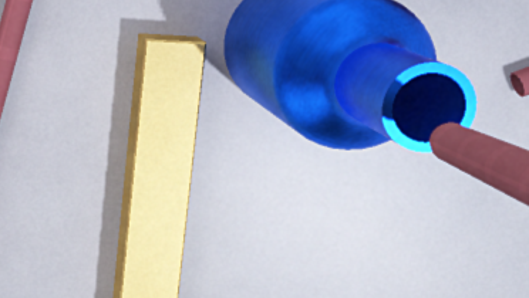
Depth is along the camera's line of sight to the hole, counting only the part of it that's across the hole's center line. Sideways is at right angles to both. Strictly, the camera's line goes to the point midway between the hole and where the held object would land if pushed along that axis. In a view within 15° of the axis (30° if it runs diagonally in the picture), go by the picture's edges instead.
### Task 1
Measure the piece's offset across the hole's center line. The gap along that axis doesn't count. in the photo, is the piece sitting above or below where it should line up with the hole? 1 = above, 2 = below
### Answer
2

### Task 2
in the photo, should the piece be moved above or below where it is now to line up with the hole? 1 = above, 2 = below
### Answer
1

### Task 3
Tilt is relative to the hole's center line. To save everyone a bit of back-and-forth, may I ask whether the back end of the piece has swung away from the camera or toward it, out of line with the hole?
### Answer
Toward
